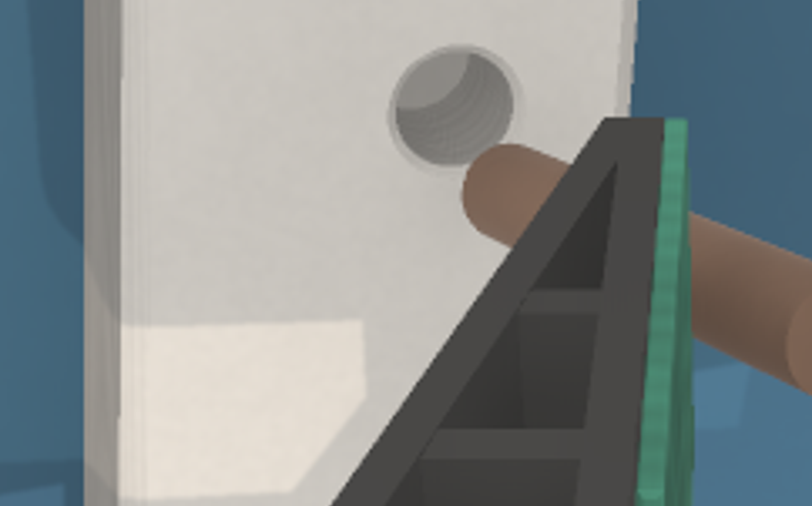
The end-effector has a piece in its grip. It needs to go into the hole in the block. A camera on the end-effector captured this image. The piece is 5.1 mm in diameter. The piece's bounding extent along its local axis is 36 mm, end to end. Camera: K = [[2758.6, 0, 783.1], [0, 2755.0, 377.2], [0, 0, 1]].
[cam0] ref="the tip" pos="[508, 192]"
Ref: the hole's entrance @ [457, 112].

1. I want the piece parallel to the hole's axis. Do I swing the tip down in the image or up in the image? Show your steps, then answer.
Tip at [508, 192]
30 mm back along its center line: [772, 309]
If it were straight, that would be at [691, 436]
The difference has a component of 106.6 px up in the image
At about 21.42 px/mm, that's 106.6 / 21.42 = 5.0 mm
Its rear end leans asin(5.0 / 30) = 10° that way, so its tip points down in the image
Answer: Up

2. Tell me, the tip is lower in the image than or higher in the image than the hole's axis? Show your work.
Tip at [508, 192], hole at [457, 112]
Gap along the axis ≈ 1.6 mm
Pushed straight in, it lands at [500, 181]
Its miss has a component of 74.2 px down in the image
Scale that way ≈ 18.23 px/mm
Offset = 74.2 / 18.23 = 4.1 mm
Answer: Lower

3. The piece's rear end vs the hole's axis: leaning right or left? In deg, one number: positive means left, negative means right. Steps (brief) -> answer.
Tip at [508, 192]
30 mm back along its center line: [772, 309]
If it were straight, that would be at [691, 436]
The difference has a component of 88.4 px right
At about 22.67 px/mm, that's 88.4 / 22.67 = 3.9 mm
Its rear end leans asin(3.9 / 30) = 7° that way, so its tip points left
Answer: -7
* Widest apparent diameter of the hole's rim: 121 px
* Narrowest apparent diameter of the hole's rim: 111 px
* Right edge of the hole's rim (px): [515, 105]
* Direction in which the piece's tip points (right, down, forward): [-0.46, -0.22, 0.86]
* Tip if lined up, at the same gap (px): [464, 122]
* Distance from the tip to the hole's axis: 4.6 mm
